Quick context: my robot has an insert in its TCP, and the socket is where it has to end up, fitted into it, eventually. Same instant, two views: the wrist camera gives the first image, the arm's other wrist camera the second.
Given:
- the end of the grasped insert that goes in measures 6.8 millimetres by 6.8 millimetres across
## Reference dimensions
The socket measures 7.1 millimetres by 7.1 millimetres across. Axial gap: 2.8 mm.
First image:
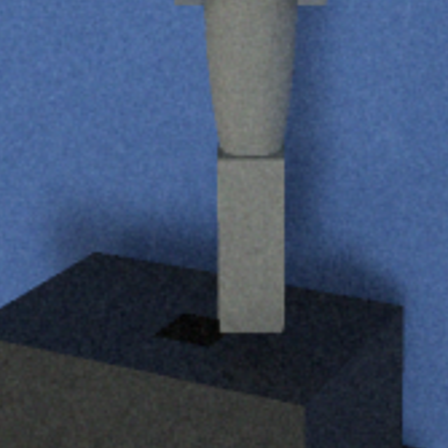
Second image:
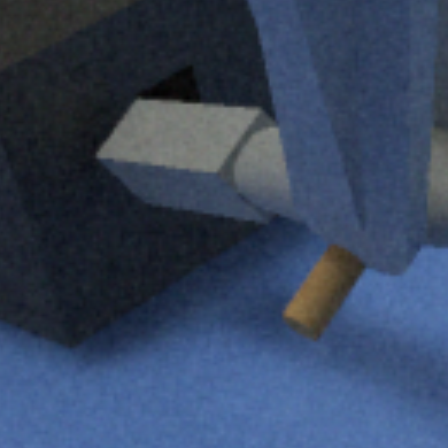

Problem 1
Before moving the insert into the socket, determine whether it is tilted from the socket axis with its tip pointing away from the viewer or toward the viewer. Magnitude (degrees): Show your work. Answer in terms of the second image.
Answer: Tip at (139, 151)
30 mm back along its center line: (332, 174)
If it were straight, that would be at (370, 212)
The difference has a component of 42.2 px toward the viewer
At about 8.67 px/mm, that's 42.2 / 8.67 = 4.9 mm
Its tail end leans asin(4.9 / 30) = 9° that way, so its tip points away from the viewer
Final answer: away, 9°

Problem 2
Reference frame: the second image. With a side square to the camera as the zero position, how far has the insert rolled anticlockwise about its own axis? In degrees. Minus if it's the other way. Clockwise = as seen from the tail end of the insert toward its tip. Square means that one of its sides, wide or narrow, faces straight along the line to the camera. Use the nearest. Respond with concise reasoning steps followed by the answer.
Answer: Across its tip, its midline runs from (118, 179) to (159, 122)
Square to the camera, that would run from (135, 187) to (143, 114)
So it's rolled about 33° clockwise
Final answer: -33

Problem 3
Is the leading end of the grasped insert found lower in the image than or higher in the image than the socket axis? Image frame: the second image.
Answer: lower

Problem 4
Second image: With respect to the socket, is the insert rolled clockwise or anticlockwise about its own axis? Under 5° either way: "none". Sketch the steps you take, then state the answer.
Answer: Across its tip, its midline runs from (118, 179) to (159, 122)
Matched to the socket, that would run from (109, 166) to (168, 135)
So it's rolled about 26° anticlockwise
Final answer: anticlockwise

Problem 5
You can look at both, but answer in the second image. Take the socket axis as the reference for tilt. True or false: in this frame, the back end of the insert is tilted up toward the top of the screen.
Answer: True

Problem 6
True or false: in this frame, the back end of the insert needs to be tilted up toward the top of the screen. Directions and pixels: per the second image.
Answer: False

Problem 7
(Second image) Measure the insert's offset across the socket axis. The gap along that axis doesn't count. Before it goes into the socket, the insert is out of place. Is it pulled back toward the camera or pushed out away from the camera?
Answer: Pulled back
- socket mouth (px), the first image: (196, 329)
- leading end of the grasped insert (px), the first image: (251, 315)
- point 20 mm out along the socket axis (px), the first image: (193, 154)
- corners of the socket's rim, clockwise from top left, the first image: (152, 335), (184, 312), (240, 323), (210, 347)
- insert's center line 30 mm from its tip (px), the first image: (251, 58)
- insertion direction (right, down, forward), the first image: [0.01, 0.97, 0.23]
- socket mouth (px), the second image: (173, 113)
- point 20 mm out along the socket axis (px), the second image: (318, 148)
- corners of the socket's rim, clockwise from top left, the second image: (134, 95), (191, 63), (209, 131), (154, 163)
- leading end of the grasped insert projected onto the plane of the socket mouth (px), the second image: (120, 146)
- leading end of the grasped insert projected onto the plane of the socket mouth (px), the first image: (252, 339)

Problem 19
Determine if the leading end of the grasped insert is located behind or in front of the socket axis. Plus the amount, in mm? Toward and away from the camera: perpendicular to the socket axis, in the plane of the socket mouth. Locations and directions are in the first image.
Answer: in front, 2.9 mm
